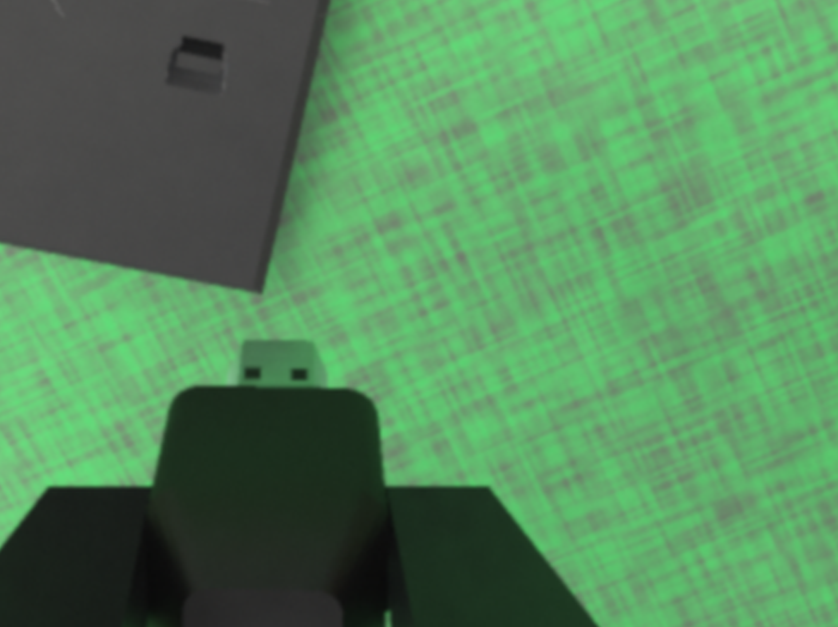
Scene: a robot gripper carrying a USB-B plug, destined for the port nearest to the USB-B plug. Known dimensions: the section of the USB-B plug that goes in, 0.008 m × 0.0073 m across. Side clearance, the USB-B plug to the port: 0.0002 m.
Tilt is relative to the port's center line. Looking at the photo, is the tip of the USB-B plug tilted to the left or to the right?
To the right.

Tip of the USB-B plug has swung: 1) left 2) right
2

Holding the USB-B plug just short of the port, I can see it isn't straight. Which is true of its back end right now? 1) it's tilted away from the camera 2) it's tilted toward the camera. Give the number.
2

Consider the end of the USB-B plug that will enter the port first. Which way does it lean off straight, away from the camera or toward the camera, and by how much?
Away from the camera, 1.7°

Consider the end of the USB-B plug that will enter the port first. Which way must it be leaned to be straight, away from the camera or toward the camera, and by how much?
Toward the camera, 1.7°

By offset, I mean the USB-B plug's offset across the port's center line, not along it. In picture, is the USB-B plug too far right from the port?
Yes

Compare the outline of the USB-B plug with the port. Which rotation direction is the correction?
Clockwise
